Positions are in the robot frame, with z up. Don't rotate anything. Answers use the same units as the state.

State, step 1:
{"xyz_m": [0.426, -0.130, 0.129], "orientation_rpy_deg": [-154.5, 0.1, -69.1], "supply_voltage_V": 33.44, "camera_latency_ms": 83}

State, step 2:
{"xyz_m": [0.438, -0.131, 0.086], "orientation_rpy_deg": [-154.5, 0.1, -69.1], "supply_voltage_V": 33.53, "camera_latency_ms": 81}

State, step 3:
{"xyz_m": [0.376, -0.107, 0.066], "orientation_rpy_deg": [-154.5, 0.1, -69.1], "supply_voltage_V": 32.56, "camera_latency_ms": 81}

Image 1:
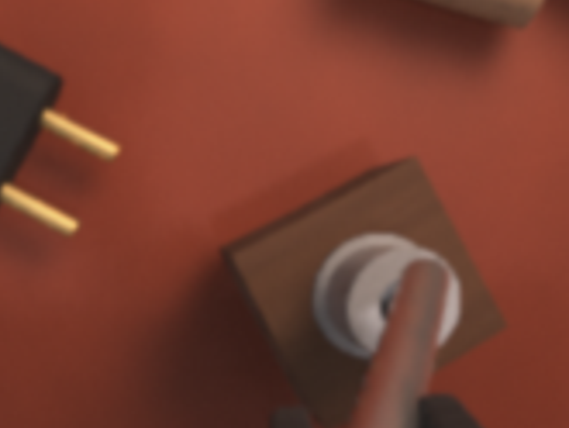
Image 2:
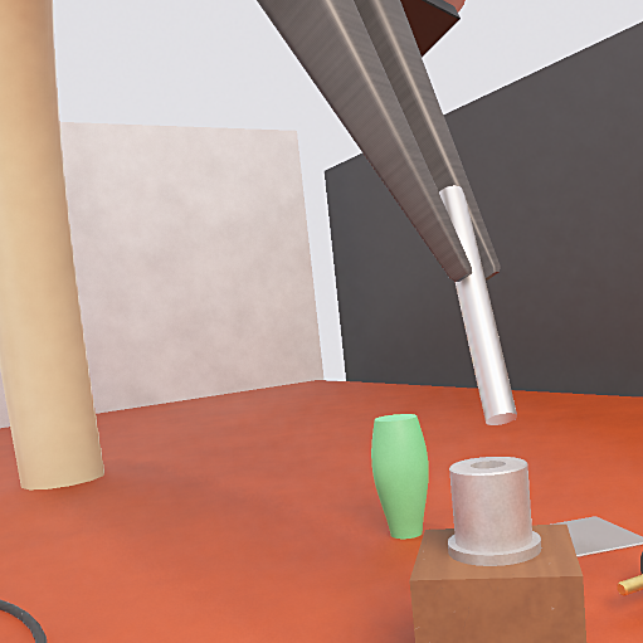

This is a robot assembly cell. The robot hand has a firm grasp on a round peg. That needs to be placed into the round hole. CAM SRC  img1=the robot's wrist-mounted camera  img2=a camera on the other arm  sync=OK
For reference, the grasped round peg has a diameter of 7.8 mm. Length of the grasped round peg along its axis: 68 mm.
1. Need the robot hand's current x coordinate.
0.376 m
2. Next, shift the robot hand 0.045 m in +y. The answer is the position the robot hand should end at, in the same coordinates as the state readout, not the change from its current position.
[0.376, -0.062, 0.066]
